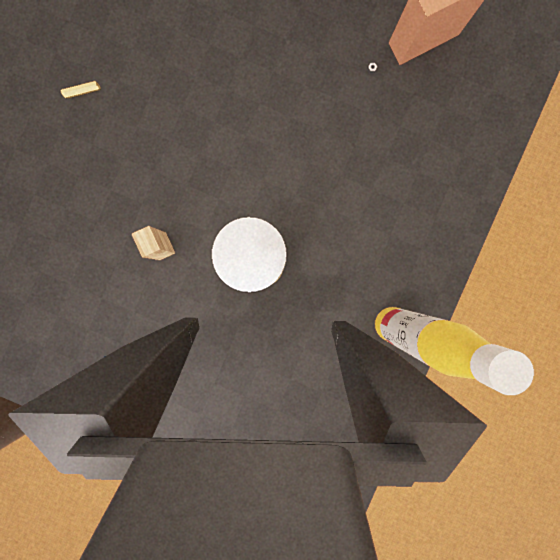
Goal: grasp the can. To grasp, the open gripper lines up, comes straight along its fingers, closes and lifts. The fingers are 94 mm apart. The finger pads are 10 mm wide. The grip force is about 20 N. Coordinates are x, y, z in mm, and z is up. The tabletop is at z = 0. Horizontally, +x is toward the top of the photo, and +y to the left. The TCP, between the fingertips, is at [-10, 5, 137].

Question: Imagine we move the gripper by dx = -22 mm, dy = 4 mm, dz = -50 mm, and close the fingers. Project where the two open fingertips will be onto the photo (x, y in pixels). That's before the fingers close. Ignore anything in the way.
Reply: [215, 335] and [314, 337]

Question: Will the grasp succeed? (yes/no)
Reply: no
